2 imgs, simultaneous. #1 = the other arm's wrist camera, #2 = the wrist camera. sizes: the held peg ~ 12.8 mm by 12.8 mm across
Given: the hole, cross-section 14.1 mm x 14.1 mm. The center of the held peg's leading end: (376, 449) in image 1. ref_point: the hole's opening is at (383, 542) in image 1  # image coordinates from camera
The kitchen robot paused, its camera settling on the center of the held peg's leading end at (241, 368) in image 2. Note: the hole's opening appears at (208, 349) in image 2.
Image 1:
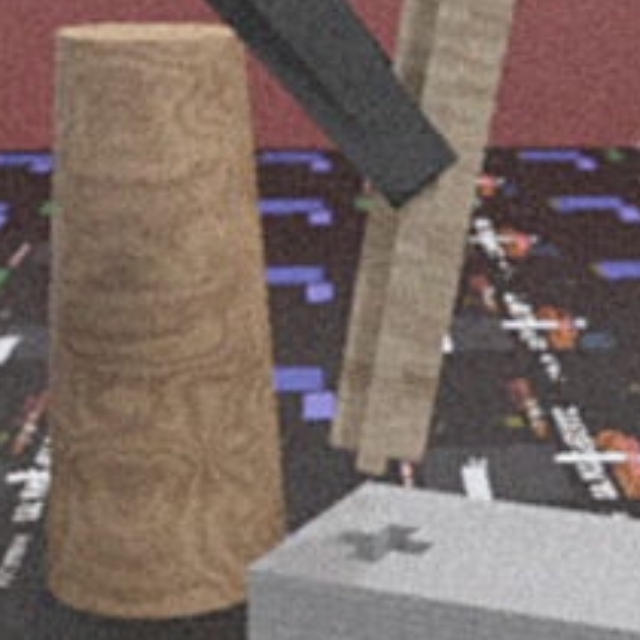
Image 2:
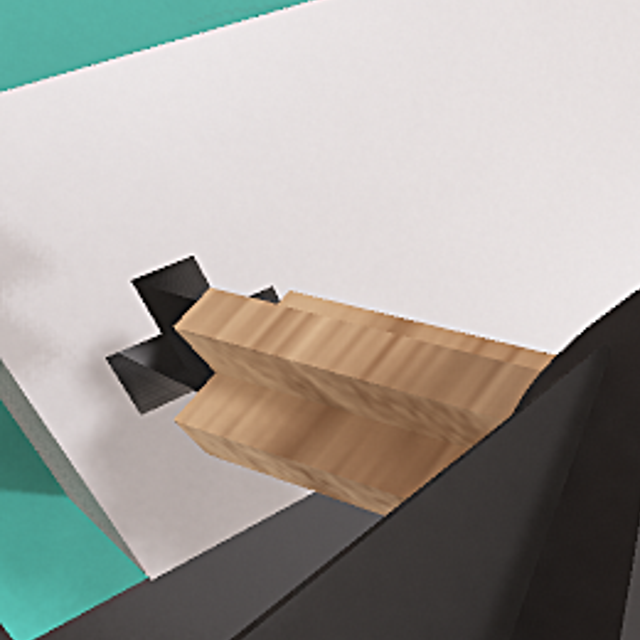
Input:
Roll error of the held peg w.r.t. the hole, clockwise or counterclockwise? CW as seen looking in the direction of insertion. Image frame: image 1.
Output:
counterclockwise
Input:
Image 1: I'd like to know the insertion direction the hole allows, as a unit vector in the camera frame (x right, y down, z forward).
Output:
[-0.02, 0.98, 0.21]
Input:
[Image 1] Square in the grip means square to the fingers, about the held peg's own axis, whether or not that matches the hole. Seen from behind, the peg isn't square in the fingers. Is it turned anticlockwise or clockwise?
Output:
anticlockwise
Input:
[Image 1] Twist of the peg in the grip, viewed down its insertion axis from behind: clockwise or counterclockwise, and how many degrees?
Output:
Counterclockwise 7°
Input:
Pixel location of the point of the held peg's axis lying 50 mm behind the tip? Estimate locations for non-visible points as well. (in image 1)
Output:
(434, 138)
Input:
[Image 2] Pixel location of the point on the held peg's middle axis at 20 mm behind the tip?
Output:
(447, 429)
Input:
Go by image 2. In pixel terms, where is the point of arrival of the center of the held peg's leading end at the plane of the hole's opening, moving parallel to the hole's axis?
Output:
(187, 347)
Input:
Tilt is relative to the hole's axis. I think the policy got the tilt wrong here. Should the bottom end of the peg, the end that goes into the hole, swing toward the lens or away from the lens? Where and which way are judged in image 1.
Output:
toward
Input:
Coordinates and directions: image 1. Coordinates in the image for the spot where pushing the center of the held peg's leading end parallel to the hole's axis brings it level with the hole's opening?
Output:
(377, 539)
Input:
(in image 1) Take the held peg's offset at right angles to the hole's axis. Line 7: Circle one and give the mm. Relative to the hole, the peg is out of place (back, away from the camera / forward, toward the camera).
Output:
Back, away from the camera, 1 mm
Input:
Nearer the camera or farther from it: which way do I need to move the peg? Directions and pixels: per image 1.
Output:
Nearer the camera.
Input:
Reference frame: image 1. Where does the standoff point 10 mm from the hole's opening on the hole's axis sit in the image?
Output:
(382, 475)
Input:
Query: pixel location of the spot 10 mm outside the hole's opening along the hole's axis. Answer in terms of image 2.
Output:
(248, 364)
